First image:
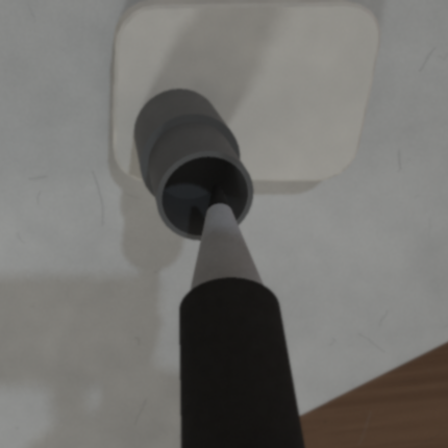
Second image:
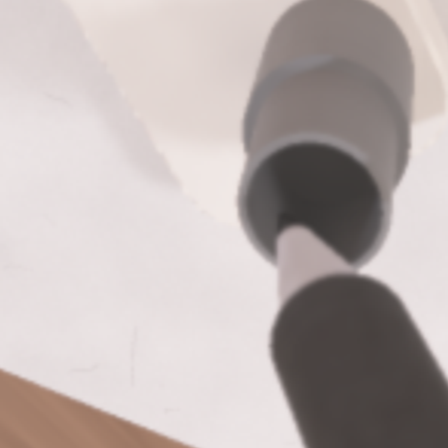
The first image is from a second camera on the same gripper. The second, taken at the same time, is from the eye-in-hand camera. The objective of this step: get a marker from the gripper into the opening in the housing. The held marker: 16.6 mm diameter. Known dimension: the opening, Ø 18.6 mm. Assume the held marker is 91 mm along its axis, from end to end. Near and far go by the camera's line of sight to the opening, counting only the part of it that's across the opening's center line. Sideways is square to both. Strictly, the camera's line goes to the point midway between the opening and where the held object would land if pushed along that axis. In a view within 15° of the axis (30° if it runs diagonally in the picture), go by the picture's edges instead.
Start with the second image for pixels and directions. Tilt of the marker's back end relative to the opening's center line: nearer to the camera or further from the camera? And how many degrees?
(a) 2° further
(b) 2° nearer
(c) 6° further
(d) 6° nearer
d
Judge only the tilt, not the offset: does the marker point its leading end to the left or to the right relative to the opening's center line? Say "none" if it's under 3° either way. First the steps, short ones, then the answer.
Leading end at (283, 218)
50 mm back along its center line: (371, 404)
If it were straight, that would be at (238, 428)
The difference has a component of 126.0 px to the right
At about 9.62 px/mm, that's 126.0 / 9.62 = 13.1 mm
Its back end leans asin(13.1 / 50) = 15° that way, so its leading end points to the left
Answer: left
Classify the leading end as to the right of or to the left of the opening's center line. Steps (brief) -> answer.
Leading end at (283, 218), opening at (314, 209)
Gap along the axis ≈ 3.0 mm
Pushed straight in, it lands at (285, 208)
Its miss has a component of 28.9 px to the left
Scale that way ≈ 7.53 px/mm
Offset = 28.9 / 7.53 = 3.8 mm
Answer: left
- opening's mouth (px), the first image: (204, 197)
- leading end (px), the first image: (216, 187)
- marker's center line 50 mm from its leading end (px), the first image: (235, 383)
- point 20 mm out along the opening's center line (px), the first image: (221, 236)
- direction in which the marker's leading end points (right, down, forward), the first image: [0.12, -0.67, 0.73]
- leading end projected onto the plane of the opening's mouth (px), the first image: (214, 182)
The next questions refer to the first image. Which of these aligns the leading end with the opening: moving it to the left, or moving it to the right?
left
